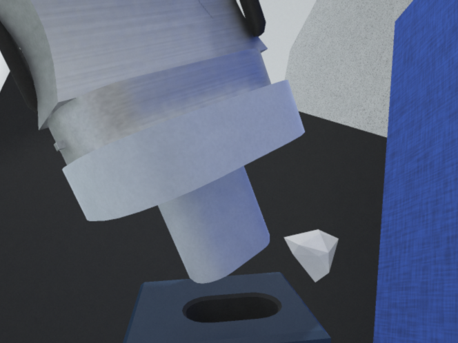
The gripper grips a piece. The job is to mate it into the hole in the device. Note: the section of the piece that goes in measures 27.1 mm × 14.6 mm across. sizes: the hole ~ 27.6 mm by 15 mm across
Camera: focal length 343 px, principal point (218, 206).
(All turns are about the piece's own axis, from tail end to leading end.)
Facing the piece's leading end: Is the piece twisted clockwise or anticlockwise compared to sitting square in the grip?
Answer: Clockwise
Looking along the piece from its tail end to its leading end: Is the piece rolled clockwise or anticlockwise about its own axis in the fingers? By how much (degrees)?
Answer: Anticlockwise, 24°
